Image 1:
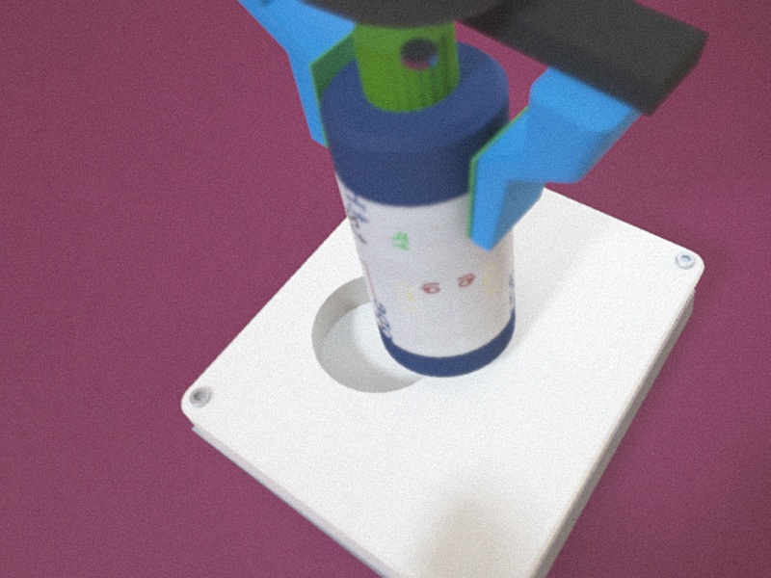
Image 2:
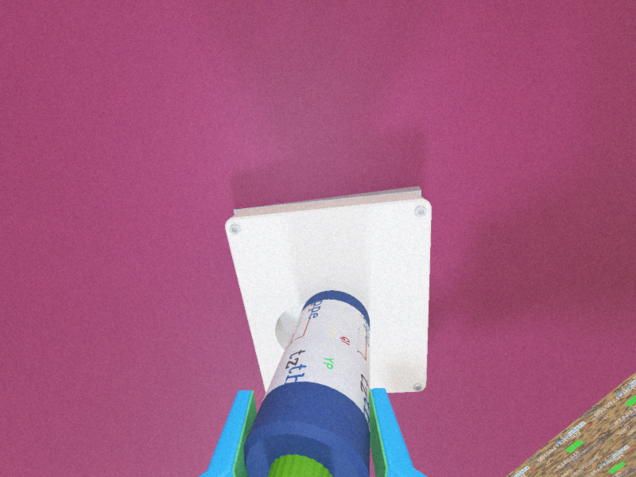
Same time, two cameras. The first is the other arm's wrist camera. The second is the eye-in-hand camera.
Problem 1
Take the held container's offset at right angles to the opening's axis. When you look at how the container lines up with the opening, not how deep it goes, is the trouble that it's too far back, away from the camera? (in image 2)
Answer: No
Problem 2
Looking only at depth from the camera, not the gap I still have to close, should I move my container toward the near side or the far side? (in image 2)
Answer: Toward the far side.
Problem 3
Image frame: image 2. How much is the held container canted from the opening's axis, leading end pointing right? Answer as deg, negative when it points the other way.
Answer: 8
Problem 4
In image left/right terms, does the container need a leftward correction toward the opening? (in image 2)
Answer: Yes
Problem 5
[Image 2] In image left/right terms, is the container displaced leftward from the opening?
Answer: No
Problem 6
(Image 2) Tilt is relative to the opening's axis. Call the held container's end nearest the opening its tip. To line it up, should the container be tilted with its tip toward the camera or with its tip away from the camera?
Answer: Tilt it 2° with its tip toward the camera.
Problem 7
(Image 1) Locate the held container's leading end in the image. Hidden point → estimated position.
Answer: (447, 325)
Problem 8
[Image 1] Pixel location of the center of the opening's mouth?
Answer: (380, 329)
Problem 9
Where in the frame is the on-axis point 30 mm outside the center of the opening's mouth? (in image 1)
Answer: (367, 267)
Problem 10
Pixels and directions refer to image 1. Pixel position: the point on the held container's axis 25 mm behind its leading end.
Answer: (437, 263)
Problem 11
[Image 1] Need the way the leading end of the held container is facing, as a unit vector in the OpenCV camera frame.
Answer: [0.16, 0.65, 0.74]
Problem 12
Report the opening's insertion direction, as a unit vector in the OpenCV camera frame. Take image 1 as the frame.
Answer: [0.09, 0.56, 0.82]
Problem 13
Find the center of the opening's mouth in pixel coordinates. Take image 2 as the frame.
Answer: (309, 333)
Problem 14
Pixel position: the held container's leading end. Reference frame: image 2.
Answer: (335, 319)
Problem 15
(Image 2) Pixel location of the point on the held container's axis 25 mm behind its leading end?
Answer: (328, 351)
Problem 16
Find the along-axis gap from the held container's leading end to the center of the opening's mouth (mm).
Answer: 2.4
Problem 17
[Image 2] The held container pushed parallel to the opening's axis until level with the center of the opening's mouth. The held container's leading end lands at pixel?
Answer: (335, 316)
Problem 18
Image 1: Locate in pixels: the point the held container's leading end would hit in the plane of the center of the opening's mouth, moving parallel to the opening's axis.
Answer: (447, 329)
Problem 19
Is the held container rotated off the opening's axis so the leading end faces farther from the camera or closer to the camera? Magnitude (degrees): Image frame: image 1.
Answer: 7 deg closer
